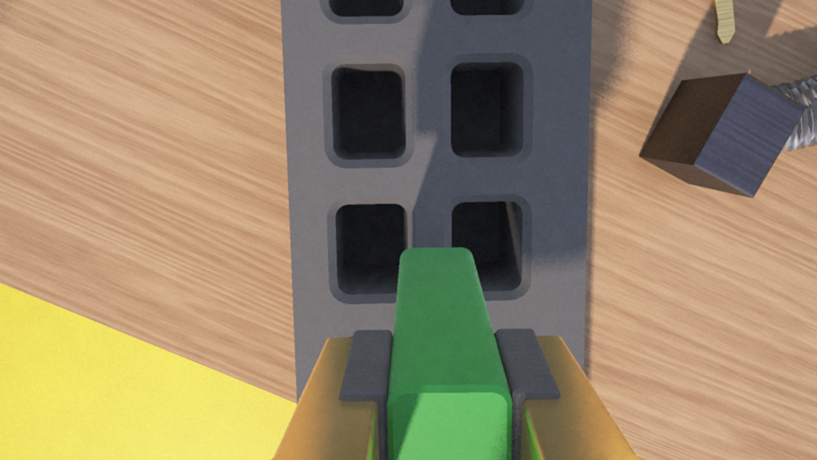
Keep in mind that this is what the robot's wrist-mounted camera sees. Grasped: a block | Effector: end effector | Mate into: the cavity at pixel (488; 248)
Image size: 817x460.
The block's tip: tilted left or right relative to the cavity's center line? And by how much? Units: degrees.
Right, 3.0°
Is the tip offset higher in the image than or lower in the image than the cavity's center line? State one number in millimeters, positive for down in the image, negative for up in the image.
8.7
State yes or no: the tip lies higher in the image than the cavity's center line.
No
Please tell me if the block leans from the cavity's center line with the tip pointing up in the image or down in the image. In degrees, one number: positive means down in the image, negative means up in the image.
-4.5
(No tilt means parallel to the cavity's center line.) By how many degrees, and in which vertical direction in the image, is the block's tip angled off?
4.5° up
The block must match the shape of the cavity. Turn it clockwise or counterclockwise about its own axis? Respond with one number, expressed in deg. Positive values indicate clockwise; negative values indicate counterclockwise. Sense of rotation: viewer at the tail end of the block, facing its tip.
0.0
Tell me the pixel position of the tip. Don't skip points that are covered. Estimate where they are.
(436, 291)
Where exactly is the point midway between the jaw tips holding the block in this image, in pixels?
(443, 382)
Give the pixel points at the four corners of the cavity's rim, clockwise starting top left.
(452, 203), (524, 201), (523, 292), (452, 294)
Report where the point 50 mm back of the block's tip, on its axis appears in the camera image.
(443, 383)
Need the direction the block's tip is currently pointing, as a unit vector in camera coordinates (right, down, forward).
[0.01, -0.23, 0.97]
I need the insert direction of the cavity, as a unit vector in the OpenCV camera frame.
[-0.04, -0.15, 0.99]
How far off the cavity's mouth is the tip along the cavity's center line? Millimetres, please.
Can't tell exactly from nearly end-on: probably 0 to 15 mm. A side view would help.
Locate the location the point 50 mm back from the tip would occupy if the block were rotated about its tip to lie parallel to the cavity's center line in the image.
(459, 362)
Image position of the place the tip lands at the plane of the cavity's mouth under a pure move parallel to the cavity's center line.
(433, 282)
